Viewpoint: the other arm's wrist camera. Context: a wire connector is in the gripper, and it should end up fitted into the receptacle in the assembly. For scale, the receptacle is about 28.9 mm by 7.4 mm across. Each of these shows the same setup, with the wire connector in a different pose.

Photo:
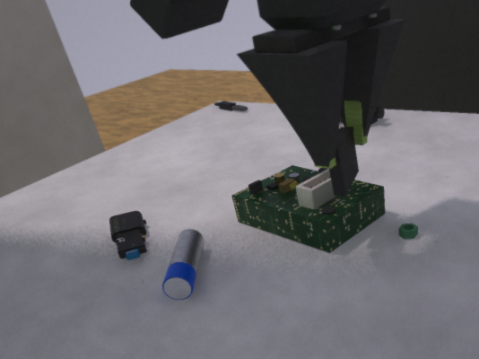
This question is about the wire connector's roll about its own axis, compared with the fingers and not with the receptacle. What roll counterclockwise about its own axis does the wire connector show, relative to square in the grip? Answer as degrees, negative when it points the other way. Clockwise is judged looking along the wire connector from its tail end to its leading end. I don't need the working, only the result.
13.3

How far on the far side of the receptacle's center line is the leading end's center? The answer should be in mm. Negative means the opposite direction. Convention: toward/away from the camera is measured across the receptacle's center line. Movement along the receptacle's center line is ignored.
-14.6

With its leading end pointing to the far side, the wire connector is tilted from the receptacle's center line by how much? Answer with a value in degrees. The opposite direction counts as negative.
3.4

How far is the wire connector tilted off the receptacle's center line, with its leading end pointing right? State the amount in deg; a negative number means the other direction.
3.7

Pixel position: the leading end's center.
[346, 183]

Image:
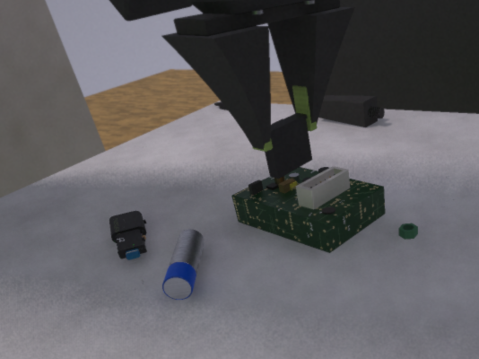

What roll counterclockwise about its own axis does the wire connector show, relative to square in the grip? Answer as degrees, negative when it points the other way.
0.0

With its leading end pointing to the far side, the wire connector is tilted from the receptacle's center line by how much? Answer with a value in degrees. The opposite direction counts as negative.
2.1

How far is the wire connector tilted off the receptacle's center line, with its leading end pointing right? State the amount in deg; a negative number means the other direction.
1.1

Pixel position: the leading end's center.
[291, 168]

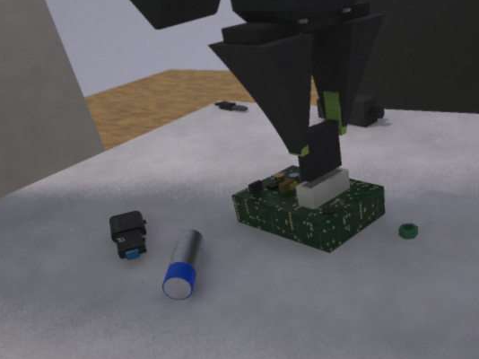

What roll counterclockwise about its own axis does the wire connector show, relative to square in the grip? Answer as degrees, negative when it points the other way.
-3.5

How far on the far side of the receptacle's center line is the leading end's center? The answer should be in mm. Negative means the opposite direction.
0.0

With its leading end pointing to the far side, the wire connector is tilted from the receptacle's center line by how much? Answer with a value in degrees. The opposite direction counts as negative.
-0.1

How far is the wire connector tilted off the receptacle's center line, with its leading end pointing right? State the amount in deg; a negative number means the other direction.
-0.1

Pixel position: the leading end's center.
[322, 172]

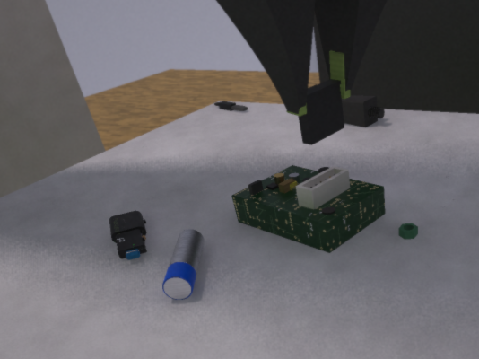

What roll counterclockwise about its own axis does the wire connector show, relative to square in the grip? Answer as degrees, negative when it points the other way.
0.0

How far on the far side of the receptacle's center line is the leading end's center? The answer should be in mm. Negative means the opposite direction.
7.5

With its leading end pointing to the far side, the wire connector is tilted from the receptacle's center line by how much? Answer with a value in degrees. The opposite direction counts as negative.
2.9

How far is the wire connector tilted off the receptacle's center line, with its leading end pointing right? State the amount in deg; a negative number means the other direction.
1.2

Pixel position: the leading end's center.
[324, 135]
